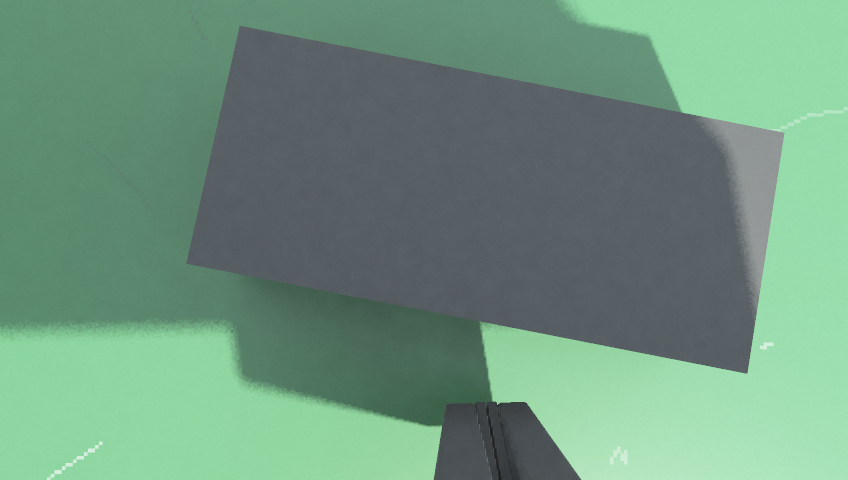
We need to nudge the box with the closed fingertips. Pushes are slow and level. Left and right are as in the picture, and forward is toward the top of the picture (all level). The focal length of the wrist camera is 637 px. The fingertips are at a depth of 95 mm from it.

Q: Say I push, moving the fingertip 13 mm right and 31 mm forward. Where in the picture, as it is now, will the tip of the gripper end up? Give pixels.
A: (570, 234)

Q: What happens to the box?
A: It slides, and turns counterclockwise by about 30° (seen from above).
